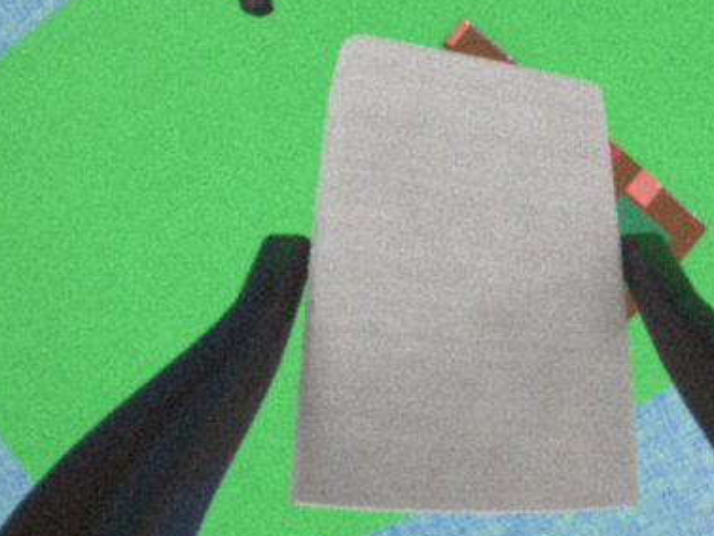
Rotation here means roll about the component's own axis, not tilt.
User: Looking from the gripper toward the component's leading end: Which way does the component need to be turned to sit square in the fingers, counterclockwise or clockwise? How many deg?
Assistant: 16° counterclockwise
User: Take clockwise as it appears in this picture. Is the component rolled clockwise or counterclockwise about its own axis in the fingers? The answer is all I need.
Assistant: clockwise
